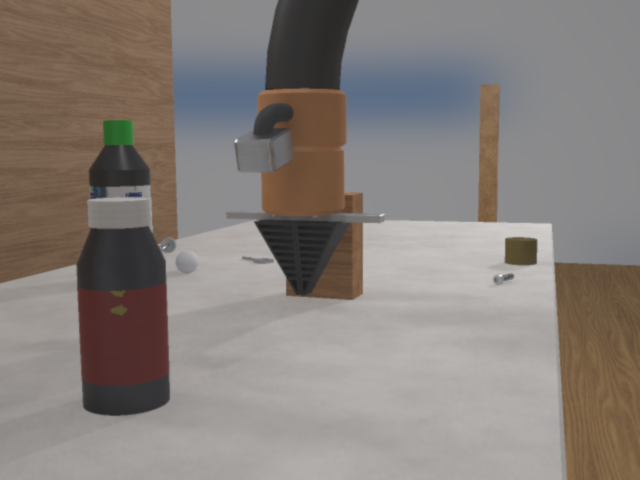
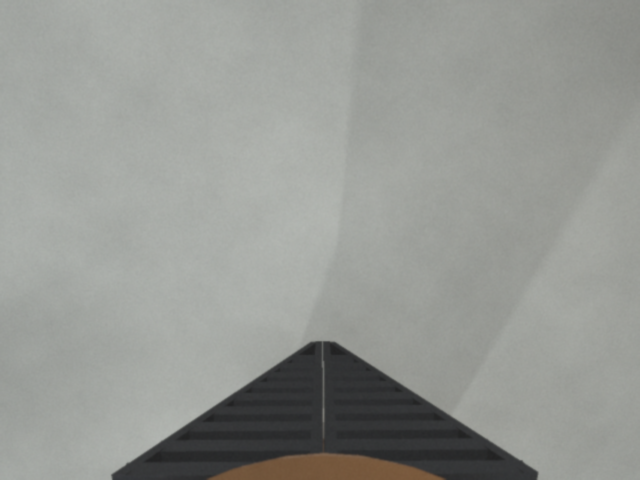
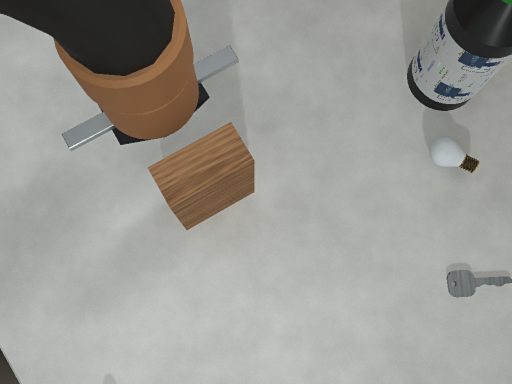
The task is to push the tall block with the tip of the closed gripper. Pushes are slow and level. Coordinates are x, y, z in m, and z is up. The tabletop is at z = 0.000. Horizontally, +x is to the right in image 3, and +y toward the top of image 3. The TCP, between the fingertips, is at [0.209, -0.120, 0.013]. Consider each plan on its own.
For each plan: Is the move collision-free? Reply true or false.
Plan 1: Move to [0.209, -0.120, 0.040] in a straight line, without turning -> true
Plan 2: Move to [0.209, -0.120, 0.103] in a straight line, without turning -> true
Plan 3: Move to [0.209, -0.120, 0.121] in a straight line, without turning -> true
